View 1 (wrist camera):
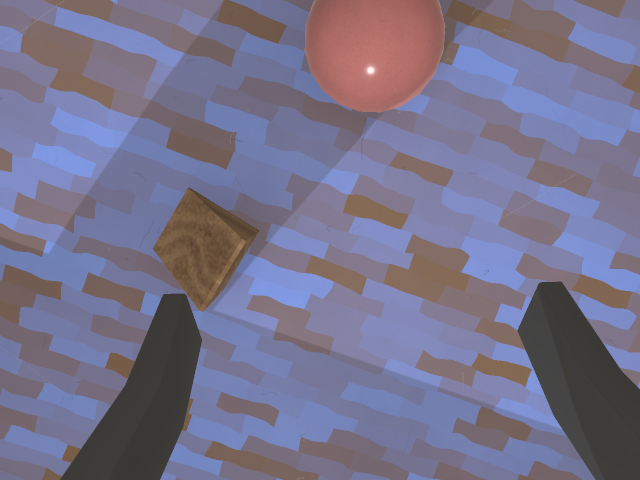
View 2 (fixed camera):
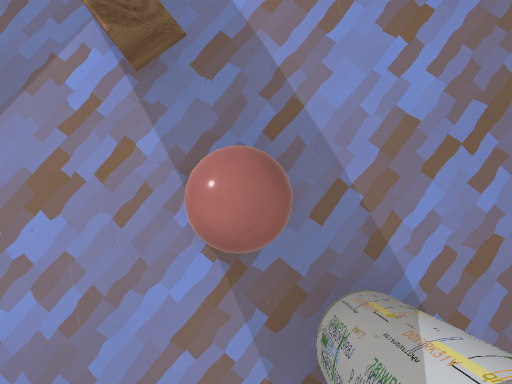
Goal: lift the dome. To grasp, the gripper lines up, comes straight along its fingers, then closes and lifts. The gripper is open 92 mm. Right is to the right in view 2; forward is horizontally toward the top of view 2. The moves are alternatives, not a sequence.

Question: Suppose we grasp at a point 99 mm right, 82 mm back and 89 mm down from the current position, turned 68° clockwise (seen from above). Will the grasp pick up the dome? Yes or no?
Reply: No

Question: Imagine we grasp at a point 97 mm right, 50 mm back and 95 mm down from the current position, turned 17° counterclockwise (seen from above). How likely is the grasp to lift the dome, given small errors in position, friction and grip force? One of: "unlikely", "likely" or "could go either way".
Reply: could go either way

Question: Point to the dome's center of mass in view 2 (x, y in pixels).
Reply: (237, 197)

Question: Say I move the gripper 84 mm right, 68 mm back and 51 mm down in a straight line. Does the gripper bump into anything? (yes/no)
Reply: no
